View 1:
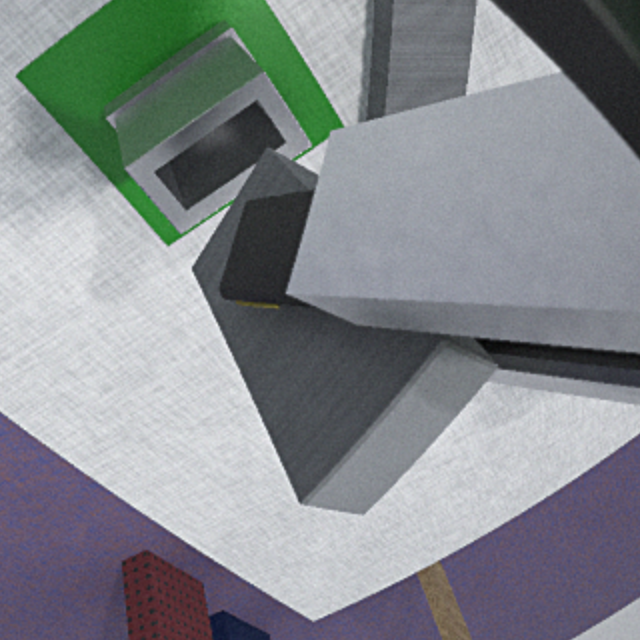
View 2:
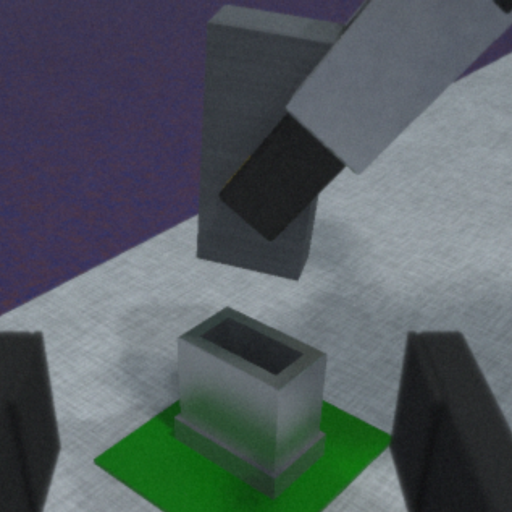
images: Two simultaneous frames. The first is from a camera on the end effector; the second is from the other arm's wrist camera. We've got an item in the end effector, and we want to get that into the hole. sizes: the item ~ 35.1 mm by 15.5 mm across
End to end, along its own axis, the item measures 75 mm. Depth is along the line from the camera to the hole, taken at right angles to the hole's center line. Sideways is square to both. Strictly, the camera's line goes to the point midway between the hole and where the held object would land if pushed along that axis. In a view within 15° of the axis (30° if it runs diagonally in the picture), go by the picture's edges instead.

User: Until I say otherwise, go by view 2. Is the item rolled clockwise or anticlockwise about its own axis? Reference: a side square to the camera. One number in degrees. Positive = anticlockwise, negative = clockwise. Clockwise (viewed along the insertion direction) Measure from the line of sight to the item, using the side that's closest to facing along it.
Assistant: -12
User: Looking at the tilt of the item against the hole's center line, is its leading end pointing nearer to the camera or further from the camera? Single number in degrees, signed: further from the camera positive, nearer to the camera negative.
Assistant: 4
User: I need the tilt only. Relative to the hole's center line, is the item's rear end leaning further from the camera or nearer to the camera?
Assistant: Nearer
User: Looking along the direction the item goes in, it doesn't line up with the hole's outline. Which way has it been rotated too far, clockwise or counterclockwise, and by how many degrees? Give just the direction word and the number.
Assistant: counterclockwise 24
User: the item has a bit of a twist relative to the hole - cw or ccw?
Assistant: ccw
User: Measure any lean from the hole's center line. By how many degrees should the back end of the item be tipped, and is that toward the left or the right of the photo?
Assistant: 4°, toward the left.
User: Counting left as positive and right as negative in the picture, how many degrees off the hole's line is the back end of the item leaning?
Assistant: -4°
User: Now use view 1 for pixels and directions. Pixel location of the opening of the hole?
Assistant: [221, 156]
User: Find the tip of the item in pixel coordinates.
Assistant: [253, 220]
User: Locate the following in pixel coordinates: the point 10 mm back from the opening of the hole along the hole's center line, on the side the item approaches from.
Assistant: [228, 171]
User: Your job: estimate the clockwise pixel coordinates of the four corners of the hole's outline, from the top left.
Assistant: [153, 171], [257, 99], [286, 142], [186, 211]
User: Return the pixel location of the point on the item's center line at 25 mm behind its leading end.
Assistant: [291, 273]
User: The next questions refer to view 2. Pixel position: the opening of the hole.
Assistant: [251, 345]
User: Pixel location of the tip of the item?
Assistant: [252, 258]
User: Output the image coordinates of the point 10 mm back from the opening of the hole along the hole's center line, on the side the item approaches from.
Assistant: [251, 322]
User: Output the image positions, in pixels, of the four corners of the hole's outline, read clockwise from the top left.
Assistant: [199, 336], [228, 317], [304, 354], [276, 375]
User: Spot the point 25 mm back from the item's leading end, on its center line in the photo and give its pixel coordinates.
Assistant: [260, 190]
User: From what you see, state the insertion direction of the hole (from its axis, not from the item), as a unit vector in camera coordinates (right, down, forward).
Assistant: [0.00, 0.77, 0.64]
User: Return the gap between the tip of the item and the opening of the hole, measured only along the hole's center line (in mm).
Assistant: 36.0 mm
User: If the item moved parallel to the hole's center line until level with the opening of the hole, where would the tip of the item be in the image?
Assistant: [250, 345]
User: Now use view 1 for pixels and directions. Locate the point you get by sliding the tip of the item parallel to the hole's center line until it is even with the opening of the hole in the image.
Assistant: [221, 157]
